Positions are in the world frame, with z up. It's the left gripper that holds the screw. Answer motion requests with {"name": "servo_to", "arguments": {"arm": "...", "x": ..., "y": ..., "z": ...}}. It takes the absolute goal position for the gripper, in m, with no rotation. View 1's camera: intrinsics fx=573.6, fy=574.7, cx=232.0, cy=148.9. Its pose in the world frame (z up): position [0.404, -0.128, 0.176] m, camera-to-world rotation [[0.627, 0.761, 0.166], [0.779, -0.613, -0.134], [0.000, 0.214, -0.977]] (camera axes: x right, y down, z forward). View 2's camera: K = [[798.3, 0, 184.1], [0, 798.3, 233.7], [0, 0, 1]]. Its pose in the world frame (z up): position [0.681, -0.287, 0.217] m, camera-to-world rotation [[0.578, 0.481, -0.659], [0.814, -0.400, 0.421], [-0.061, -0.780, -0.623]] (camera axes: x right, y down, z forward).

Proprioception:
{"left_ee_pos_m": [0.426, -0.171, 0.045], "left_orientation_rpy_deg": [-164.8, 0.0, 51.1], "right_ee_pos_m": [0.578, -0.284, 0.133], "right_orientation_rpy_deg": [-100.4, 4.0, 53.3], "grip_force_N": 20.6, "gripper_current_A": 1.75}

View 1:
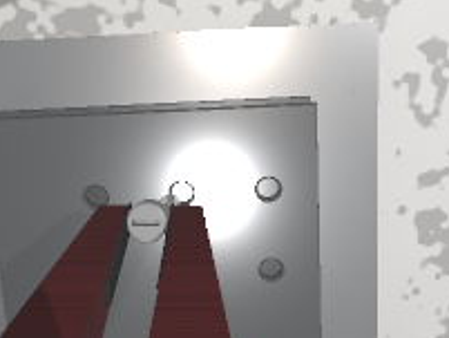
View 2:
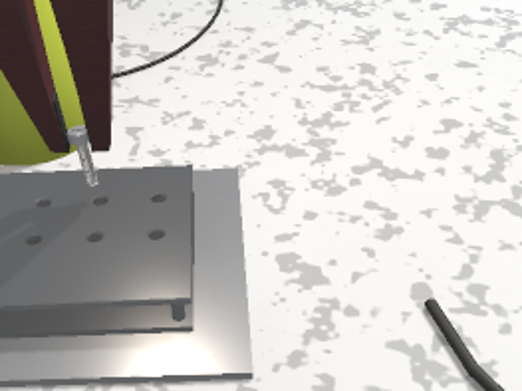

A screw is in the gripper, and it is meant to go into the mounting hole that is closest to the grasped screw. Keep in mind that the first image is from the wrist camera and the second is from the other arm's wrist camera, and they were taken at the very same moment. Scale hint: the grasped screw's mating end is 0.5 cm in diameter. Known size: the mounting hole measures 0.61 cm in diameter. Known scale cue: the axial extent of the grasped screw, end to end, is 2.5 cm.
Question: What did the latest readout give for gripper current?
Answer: 1.75 A
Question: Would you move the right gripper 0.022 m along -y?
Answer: {"name": "servo_to", "arguments": {"arm": "right", "x": 0.578, "y": -0.306, "z": 0.133}}
